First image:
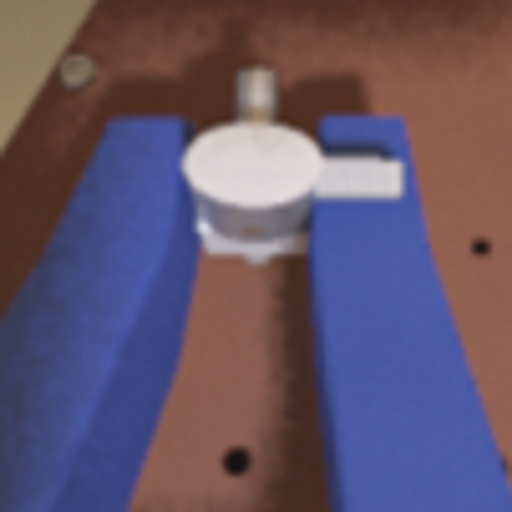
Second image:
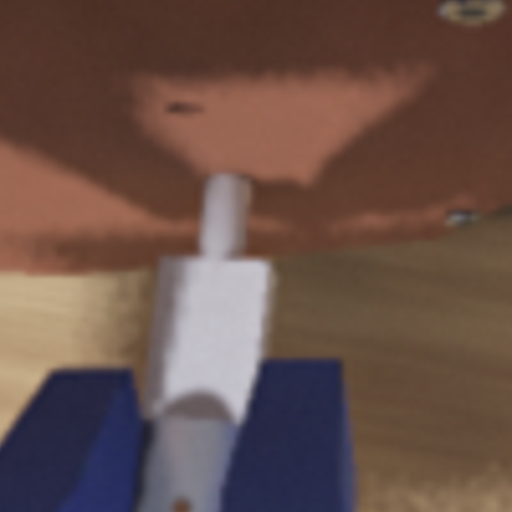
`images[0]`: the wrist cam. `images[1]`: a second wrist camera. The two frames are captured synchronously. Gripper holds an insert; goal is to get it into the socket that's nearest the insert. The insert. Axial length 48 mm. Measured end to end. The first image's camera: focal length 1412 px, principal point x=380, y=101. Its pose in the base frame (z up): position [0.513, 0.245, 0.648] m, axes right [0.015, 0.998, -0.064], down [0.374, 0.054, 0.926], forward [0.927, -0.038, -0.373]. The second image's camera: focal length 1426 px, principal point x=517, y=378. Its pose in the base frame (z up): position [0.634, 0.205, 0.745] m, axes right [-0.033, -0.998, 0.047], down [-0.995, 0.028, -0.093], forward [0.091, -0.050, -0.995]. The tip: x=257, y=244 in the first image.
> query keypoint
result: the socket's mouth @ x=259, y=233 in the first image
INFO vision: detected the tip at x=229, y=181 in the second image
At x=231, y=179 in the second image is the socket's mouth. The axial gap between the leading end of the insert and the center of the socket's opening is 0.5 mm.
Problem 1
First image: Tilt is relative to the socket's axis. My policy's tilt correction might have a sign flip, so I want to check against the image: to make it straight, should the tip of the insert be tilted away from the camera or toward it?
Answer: The tip should be tilted toward the camera.

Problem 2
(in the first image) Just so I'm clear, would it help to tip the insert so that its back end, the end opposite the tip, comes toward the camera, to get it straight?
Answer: No

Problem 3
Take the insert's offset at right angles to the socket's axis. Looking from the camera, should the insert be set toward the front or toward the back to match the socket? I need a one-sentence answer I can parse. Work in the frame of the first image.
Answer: It should be set toward the back.

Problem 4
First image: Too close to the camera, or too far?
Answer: Too close.

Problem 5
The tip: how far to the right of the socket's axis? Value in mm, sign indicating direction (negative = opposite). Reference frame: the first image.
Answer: -0.5
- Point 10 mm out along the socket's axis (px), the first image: x=250, y=207
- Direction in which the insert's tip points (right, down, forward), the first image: [-0.08, 0.23, 0.97]
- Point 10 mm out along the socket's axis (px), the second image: x=233, y=277
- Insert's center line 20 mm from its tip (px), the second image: x=206, y=375
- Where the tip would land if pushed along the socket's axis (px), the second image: x=229, y=176
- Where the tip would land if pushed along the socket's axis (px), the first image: x=257, y=245

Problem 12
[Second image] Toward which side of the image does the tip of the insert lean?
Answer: Right

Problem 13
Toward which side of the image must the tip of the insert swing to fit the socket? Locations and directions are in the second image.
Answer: Left

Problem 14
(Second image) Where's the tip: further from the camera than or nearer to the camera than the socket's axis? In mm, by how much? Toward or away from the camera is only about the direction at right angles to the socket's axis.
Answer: Nearer, 1.4 mm

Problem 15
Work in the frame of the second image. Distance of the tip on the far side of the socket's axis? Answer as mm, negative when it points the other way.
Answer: -1.4
